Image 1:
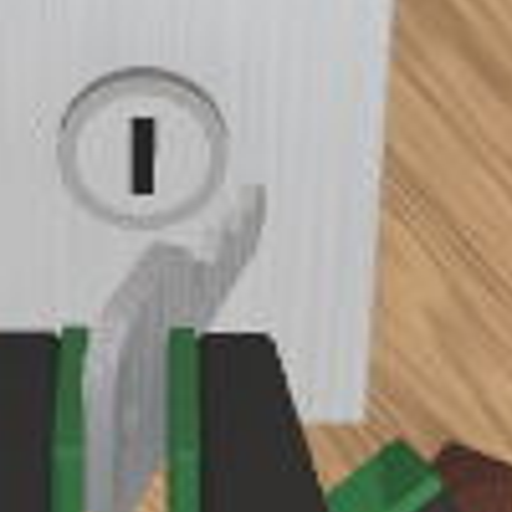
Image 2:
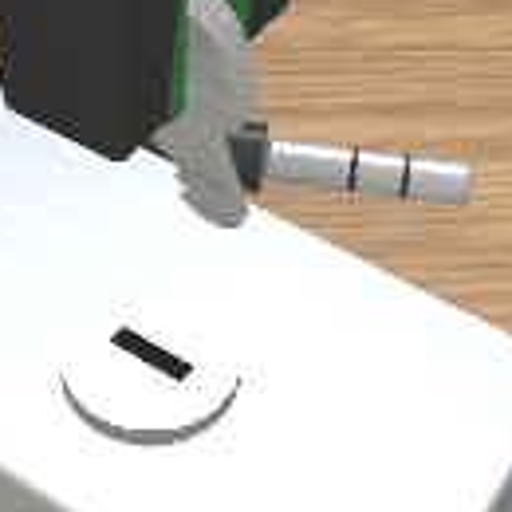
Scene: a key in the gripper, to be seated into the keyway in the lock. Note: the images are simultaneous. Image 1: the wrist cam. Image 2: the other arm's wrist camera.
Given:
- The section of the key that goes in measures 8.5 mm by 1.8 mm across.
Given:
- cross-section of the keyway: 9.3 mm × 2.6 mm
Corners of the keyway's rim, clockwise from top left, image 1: (131, 116), (155, 116), (154, 193), (130, 193)
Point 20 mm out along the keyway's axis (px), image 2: (154, 219)
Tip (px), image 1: (258, 197)
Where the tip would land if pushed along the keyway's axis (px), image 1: (253, 151)
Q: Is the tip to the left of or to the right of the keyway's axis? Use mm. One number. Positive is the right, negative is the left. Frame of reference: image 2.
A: 6
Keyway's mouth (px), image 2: (151, 354)
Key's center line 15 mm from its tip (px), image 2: (188, 144)
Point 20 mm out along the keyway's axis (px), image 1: (142, 253)
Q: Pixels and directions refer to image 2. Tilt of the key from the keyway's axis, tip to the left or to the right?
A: Right
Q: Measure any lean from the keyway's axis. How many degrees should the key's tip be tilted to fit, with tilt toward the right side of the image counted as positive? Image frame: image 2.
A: -12°
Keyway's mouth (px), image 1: (142, 155)
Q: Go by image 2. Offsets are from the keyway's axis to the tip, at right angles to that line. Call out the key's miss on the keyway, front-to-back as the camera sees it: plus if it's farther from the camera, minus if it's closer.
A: +10 mm
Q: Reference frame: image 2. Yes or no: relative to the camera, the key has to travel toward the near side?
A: Yes
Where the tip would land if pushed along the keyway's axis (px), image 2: (211, 279)
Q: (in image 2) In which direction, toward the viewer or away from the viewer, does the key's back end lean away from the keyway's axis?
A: Toward
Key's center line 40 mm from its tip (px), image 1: (118, 411)
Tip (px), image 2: (215, 215)
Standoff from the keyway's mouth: 10 mm
